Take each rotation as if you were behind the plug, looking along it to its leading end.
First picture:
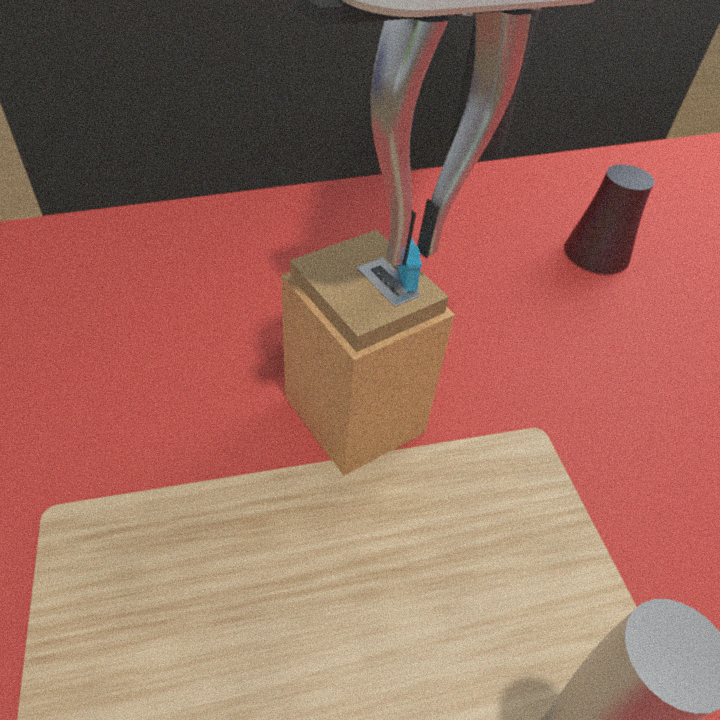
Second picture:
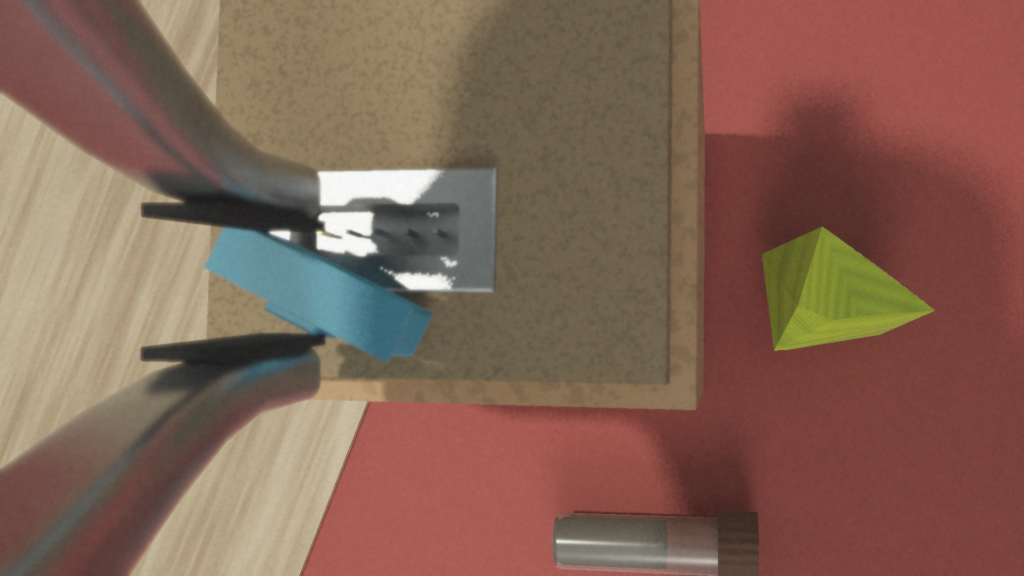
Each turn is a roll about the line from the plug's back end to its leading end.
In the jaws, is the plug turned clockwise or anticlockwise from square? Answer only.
Clockwise

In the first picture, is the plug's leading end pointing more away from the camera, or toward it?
Away

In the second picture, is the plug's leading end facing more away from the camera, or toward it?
Away
